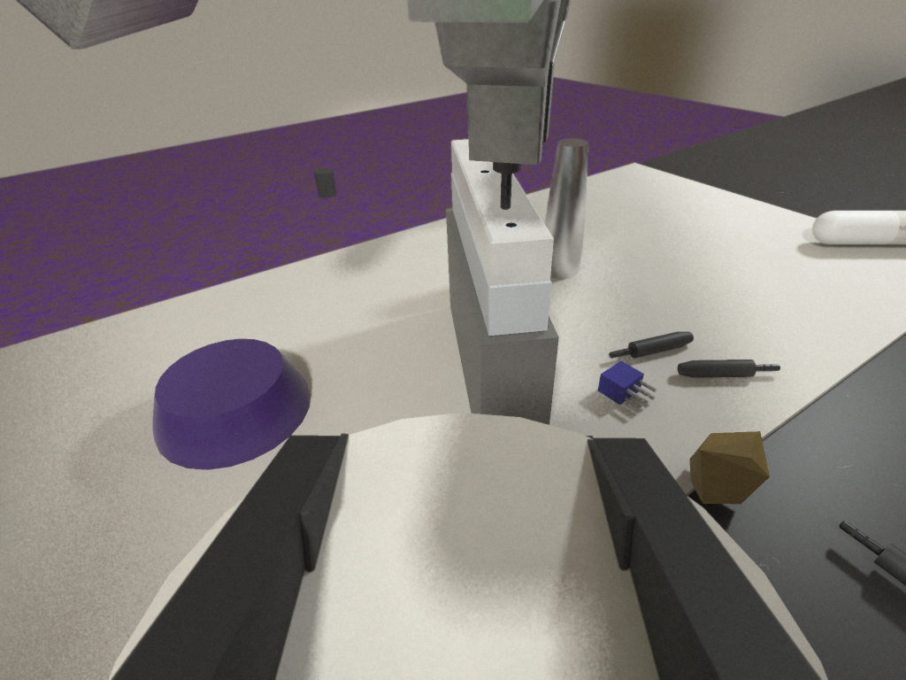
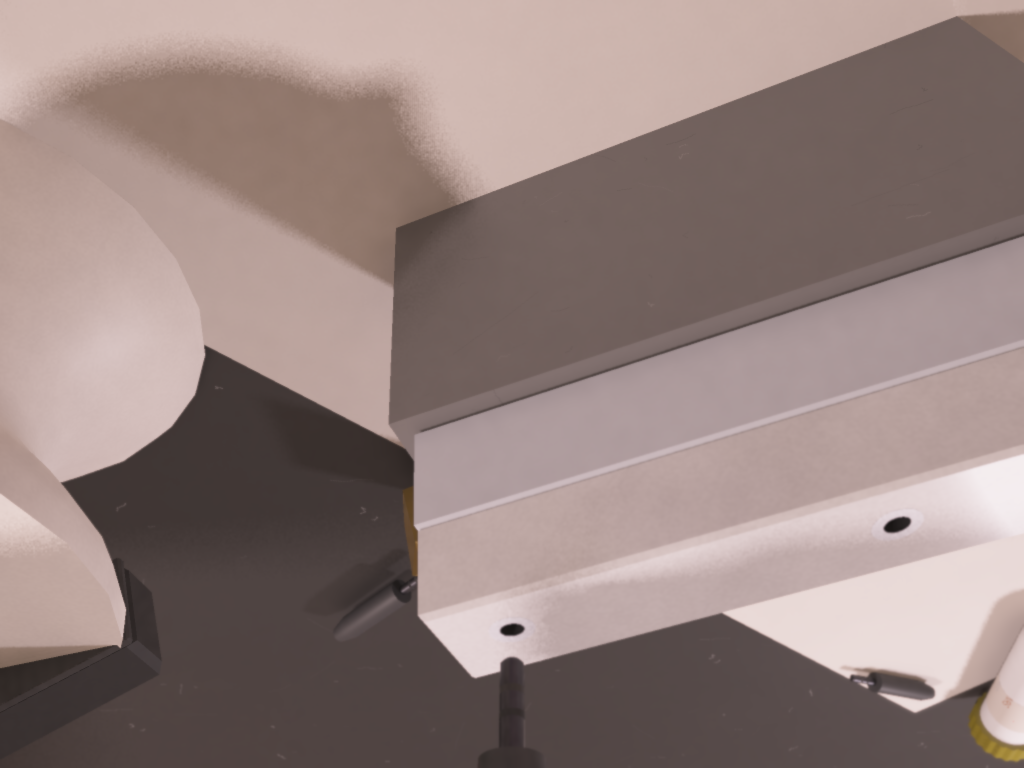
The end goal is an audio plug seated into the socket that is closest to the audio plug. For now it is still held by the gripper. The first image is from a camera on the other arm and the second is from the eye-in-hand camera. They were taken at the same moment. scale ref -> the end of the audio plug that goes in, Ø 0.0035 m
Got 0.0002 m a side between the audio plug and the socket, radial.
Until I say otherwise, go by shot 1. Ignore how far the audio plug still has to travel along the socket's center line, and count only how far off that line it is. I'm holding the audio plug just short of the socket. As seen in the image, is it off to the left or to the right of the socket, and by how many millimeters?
To the left, 2.1 mm

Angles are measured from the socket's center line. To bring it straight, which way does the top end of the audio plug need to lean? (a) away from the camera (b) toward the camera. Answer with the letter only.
a
